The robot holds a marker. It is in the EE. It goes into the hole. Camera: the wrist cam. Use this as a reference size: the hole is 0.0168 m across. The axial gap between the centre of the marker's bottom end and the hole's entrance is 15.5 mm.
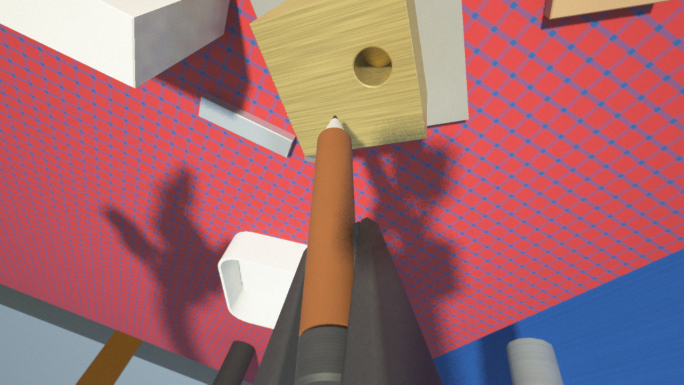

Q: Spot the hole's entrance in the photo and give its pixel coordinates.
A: x=372, y=67
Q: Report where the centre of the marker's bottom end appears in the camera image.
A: x=335, y=116
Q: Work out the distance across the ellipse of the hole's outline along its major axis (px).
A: 39 px
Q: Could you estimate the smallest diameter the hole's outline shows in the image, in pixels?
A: 38 px
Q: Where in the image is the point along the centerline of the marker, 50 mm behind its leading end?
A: x=333, y=194
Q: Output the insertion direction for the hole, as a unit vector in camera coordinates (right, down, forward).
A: [0.20, -0.64, 0.74]
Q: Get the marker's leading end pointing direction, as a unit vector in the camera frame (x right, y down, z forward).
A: [0.00, -0.67, 0.74]
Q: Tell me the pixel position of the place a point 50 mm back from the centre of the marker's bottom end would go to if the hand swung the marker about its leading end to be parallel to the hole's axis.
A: x=302, y=189
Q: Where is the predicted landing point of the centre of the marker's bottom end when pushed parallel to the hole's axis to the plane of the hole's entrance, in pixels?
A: x=342, y=101
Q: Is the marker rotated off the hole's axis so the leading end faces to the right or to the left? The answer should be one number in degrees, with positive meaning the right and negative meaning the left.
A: -11
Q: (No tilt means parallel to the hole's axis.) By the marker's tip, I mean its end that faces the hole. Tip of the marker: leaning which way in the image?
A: Left
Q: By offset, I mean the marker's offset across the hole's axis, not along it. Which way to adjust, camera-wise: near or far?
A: Near.
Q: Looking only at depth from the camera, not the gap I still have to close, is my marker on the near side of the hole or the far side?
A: It's on the far side.
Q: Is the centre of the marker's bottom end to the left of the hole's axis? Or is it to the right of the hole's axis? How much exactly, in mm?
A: Left, 6.9 mm
